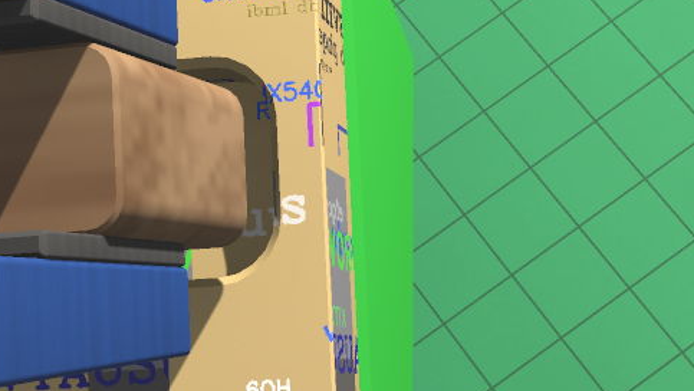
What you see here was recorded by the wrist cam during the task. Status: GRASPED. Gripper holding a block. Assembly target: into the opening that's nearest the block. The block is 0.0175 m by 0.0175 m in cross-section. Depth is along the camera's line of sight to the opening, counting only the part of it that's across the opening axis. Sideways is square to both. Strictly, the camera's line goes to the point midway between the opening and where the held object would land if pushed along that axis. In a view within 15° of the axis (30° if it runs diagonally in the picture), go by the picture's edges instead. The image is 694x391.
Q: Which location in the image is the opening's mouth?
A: (166, 174)
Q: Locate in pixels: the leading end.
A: (173, 170)
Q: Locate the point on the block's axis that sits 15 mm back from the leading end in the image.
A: (101, 156)
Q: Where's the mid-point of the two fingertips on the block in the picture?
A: (136, 160)
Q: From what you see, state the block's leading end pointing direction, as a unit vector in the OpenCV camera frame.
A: [0.26, 0.02, 0.97]
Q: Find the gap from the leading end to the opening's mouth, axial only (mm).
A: 2.6
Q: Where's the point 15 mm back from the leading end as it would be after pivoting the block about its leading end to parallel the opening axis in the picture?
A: (119, 149)
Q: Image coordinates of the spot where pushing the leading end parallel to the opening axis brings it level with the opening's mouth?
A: (181, 174)
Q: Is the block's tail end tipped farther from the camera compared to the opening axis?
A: Yes
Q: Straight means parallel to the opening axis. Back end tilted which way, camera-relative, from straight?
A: Away from the camera.
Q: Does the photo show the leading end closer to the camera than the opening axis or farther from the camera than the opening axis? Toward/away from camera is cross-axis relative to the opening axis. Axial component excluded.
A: Closer
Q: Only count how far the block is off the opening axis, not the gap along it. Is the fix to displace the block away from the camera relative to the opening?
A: Yes
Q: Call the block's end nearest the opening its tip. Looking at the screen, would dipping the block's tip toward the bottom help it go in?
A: Yes
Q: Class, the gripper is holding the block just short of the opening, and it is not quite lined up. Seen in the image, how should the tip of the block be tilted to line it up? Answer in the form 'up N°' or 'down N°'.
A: down 5°
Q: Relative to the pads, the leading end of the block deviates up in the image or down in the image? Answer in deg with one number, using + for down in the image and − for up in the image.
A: 0
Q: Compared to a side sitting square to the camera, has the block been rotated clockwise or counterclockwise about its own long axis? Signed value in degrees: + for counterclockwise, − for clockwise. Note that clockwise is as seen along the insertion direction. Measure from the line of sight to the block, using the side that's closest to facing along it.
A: +14
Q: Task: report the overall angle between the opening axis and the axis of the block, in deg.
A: 8
